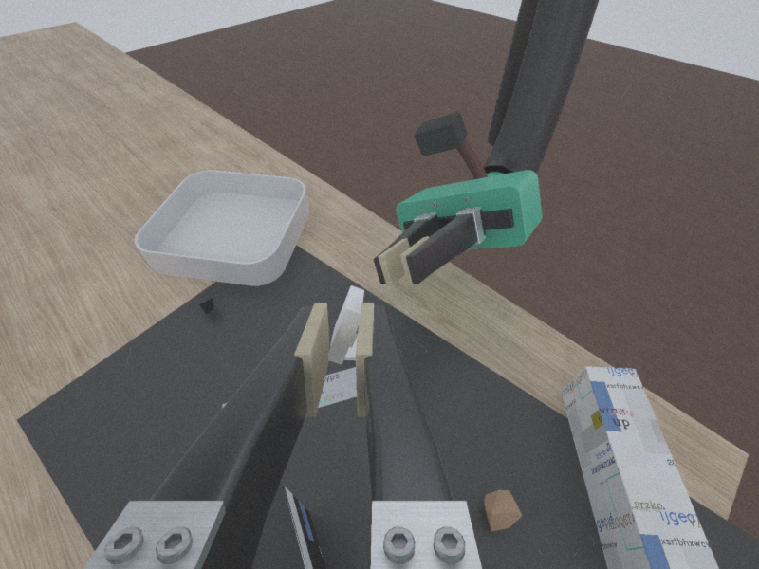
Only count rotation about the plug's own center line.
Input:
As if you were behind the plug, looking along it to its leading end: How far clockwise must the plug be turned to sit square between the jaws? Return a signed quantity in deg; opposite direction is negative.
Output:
-22
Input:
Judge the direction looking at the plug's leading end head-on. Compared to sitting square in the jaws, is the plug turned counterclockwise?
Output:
Yes
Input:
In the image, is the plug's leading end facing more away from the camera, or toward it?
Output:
Away
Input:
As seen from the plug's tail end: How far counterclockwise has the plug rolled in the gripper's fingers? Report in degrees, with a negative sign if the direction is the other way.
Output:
-22
